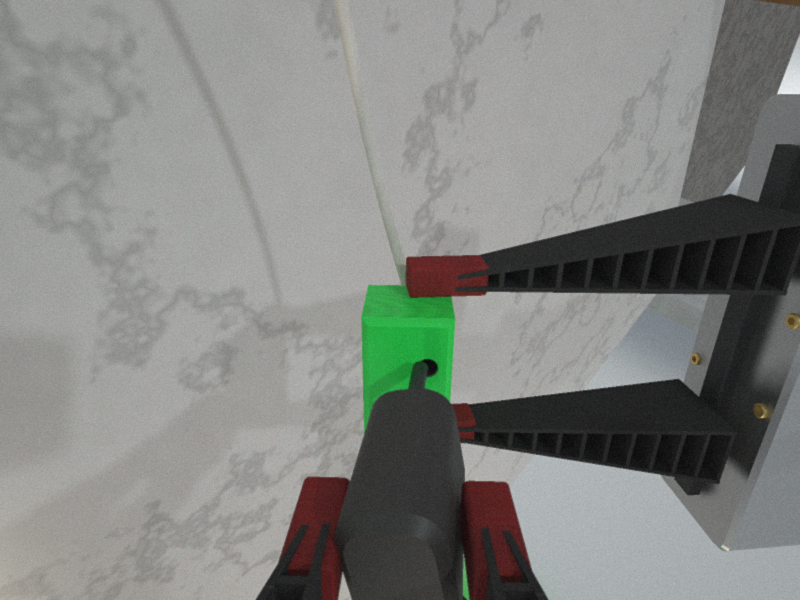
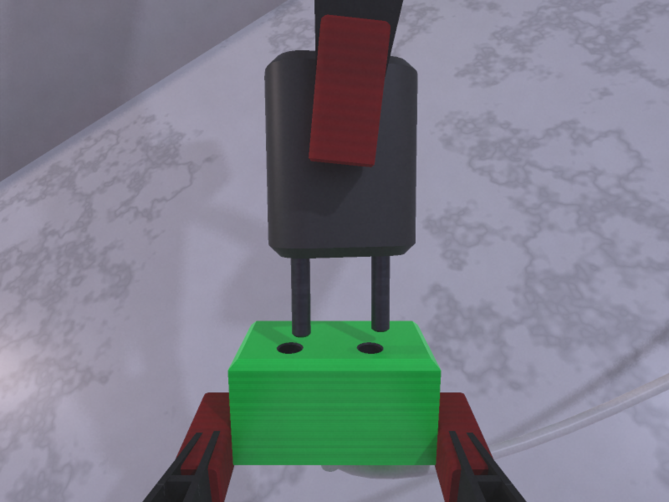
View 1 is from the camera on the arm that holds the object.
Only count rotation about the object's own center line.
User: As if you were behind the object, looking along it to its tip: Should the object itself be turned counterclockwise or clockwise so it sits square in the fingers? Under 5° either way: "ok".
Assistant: Clockwise
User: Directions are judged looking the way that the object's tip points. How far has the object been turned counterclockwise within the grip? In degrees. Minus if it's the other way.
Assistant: +11
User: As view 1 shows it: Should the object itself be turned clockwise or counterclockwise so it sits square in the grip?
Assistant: Clockwise
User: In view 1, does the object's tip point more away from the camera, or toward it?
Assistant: Away
